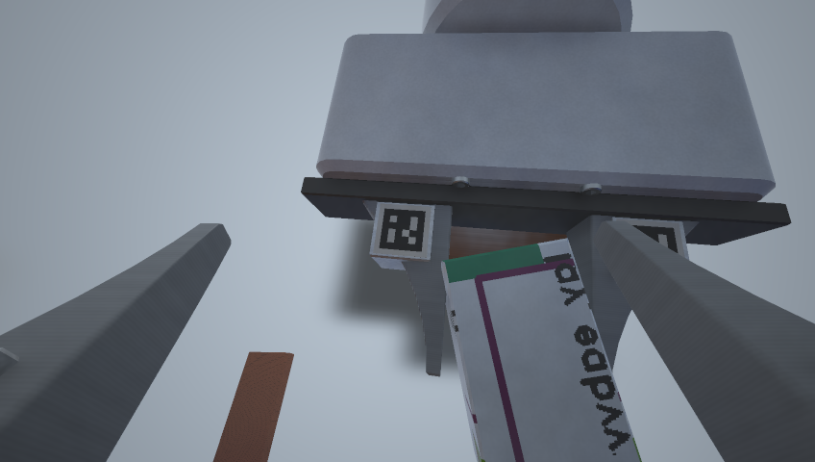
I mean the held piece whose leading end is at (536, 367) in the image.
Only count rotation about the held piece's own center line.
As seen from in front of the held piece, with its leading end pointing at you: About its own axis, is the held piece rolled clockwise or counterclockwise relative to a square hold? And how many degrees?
counterclockwise, 15.4 deg

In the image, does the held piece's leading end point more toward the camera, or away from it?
toward

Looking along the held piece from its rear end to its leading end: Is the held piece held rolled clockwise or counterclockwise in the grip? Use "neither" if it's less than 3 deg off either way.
clockwise
